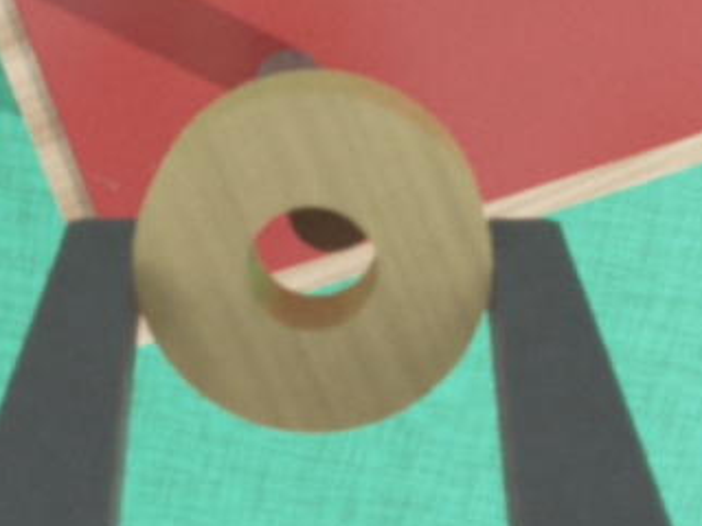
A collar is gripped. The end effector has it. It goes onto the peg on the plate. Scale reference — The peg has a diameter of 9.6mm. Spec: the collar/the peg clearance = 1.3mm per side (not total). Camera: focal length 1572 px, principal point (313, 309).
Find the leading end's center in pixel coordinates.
(315, 235)

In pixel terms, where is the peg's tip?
(333, 208)

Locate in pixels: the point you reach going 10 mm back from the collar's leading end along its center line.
(312, 266)

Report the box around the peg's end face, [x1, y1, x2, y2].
[287, 162, 380, 253]

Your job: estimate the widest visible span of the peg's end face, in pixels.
94 px

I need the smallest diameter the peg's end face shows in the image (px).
89 px

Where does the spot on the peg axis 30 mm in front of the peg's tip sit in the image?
(369, 310)

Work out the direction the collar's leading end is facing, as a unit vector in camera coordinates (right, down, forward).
[0.03, -0.33, 0.94]

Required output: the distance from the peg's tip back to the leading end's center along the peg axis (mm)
4.0 mm

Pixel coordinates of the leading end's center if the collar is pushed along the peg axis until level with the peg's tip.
(312, 224)

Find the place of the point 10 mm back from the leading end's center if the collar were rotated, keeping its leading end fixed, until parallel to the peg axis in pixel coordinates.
(325, 268)

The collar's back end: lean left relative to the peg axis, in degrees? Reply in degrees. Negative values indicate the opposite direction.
6

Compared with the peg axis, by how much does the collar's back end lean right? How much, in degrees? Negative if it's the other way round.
-6

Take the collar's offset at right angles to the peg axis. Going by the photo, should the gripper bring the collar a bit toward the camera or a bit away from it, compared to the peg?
A bit toward the camera, 0.9 mm.

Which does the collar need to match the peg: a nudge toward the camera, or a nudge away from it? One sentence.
It needs a nudge toward the camera.
